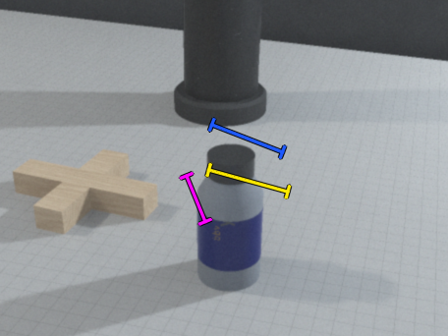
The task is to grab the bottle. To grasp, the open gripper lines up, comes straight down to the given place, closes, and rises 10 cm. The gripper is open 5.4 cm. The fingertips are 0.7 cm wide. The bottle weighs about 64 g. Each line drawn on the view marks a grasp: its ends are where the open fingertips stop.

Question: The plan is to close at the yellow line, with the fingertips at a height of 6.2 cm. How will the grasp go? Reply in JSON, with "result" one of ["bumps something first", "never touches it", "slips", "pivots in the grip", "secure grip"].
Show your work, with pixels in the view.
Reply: Open fingertips: [208, 169] and [287, 191]
Way in: clear.
The fingers overlap it by 2.2 cm from their tips.
They meet a corner or a slope.
That's too steep for friction to hold.
Answer: {"result": "slips"}
